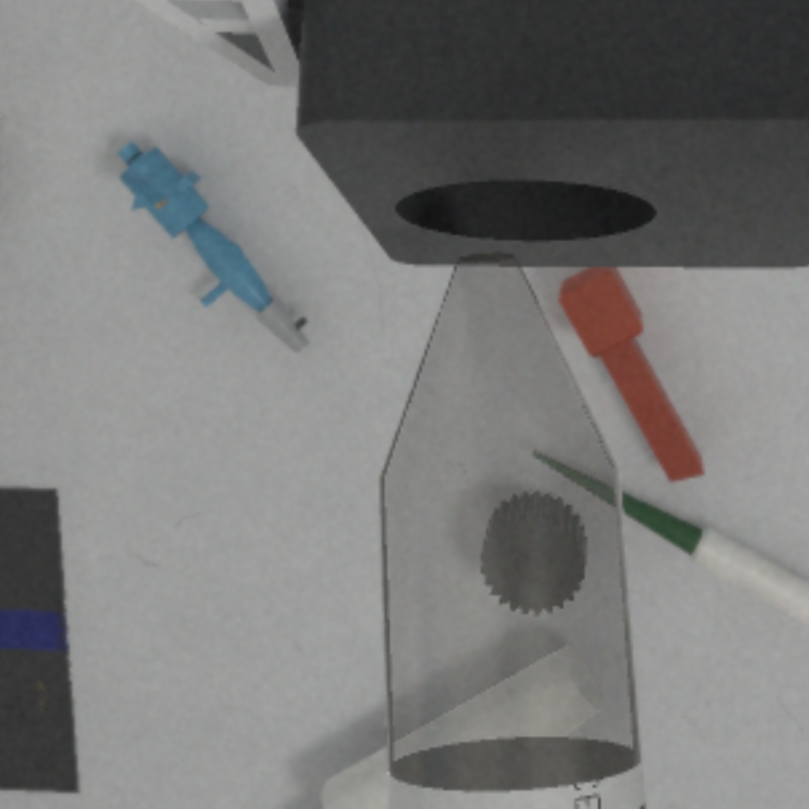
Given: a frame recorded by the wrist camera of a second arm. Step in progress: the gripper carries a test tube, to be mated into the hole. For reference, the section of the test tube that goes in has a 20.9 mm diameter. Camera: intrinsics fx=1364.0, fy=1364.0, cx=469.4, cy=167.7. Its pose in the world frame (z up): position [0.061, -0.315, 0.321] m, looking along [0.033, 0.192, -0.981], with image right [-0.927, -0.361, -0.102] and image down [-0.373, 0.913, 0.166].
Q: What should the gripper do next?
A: Tilt the test tube's tail end 4 deg left and 3 deg to the near side, pivoting on its tip. Shift the test tube 3.3 mm right and 2.4 mm to the near side. Then slide it straight in.

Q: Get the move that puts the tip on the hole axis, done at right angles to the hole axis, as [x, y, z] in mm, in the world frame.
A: [-2.9, -2.1, 1.9]

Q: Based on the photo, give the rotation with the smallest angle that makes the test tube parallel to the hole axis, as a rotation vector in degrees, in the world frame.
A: [2, 3, -4]

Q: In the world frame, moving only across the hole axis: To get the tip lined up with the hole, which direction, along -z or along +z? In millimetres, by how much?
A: +z, 1.9 mm

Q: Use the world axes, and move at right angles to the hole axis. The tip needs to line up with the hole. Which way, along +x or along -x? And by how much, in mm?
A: -x, 2.9 mm
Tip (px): [486, 257]
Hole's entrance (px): [525, 213]
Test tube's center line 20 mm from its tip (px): [499, 487]
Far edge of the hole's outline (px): [523, 241]
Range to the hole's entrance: 12.1 cm
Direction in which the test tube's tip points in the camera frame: [-0.05, -0.97, 0.22]
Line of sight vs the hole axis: 77 deg
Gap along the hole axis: 3.6 mm
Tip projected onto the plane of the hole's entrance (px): [487, 218]
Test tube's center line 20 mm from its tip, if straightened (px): [481, 487]
